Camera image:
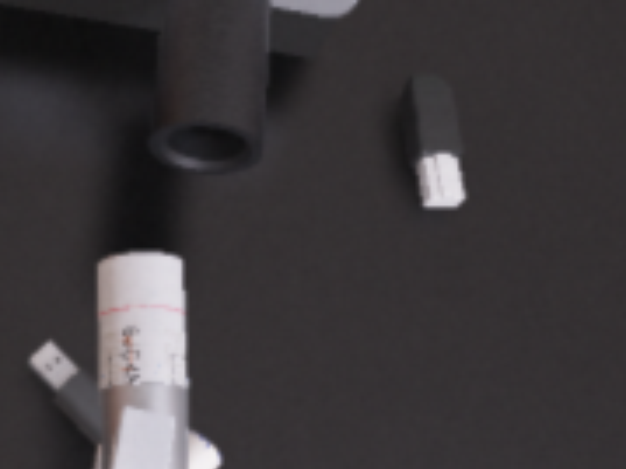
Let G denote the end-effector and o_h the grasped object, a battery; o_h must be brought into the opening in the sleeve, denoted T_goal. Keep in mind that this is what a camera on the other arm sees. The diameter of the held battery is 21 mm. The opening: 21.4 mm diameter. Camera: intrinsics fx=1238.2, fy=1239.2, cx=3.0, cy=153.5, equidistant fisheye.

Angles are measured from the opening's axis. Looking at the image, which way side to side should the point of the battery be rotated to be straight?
Right
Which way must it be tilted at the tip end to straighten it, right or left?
right
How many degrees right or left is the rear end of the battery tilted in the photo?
8° right.
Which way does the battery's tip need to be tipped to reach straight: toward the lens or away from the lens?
Away from the lens, by 6°.
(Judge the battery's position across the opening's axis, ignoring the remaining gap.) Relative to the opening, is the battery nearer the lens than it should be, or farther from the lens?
Nearer
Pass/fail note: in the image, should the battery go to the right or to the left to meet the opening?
To the right
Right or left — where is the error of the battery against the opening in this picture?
Left
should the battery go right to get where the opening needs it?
yes
